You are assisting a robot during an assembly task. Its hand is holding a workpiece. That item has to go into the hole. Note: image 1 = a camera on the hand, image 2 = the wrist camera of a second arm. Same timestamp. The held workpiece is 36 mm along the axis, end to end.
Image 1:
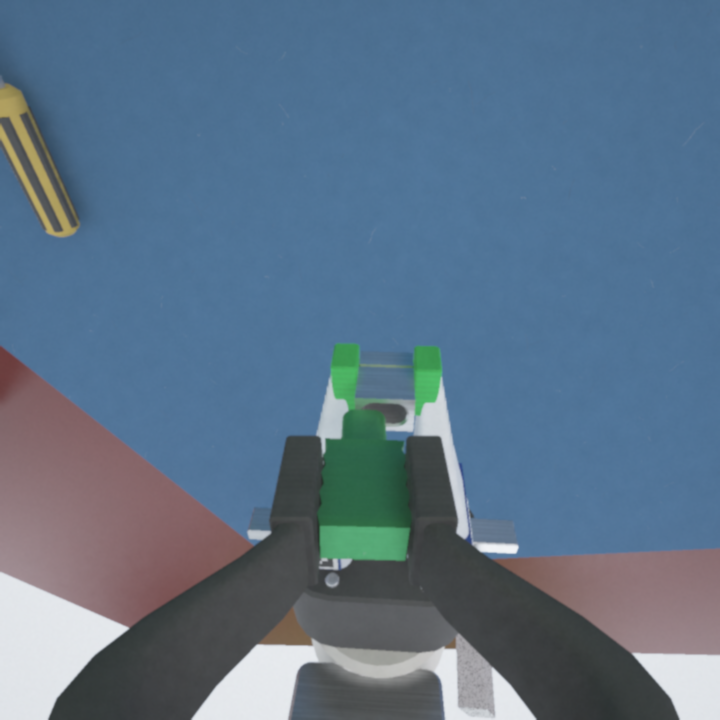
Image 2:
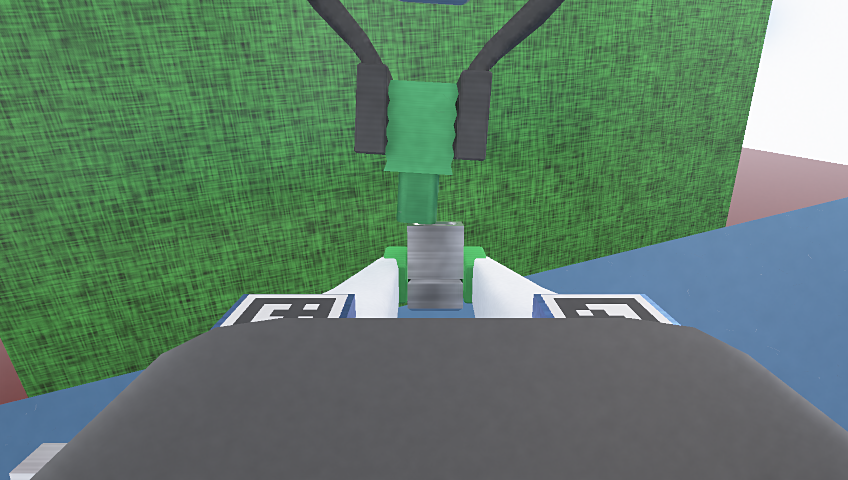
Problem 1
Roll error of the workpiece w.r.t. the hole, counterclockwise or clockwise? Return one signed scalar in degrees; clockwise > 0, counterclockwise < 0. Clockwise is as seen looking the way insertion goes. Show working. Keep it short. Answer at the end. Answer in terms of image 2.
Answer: Across its tip, its midline runs from (397, 220) to (434, 223)
Matched to the hole, that would run from (397, 221) to (434, 223)
So it's rolled about 2° clockwise
Answer: 2
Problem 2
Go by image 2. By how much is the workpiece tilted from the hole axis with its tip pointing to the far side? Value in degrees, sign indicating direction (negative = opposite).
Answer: 1
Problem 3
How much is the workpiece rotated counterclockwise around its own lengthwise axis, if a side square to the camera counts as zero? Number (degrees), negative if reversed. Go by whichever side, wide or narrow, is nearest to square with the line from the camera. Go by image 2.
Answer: -3
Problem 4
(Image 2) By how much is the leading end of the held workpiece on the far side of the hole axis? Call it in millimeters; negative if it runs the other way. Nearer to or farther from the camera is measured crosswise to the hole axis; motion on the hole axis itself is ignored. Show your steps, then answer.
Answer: Image 2: tip at (416, 222), hole at (435, 223)
Image 1: tip at (363, 418), hole at (384, 415)
Let g be the gap along the axis, d the offset away from image 2's camera, and s the offset to the right in image 2
s ≈ -5.2 mm
In image 2 it looks 0.3 mm out along the axis: 0.99 g + 0.12 d = 0.3
In image 1 it looks 1.0 mm out along the axis: 0.63 g - 0.78 d = 1.0
Solving: g = 0.4 mm, d = -0.9 mm
Answer: -0.9
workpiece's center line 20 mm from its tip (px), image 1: (363, 477)
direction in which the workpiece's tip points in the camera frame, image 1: [0.00, -0.54, 0.84]
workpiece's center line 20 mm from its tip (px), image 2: (420, 148)
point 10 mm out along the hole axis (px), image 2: (435, 187)
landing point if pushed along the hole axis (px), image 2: (416, 223)
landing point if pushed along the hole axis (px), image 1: (364, 417)
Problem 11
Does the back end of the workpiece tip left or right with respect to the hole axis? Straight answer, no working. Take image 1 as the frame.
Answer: right
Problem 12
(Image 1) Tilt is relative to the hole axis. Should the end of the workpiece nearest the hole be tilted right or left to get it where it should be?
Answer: right
